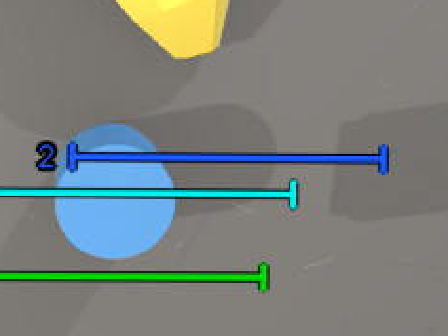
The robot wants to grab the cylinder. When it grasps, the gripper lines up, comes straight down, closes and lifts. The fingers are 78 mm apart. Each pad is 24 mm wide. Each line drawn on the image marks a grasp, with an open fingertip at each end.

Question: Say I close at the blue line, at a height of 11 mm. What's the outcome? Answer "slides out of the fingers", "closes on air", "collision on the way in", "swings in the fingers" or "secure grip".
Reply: collision on the way in
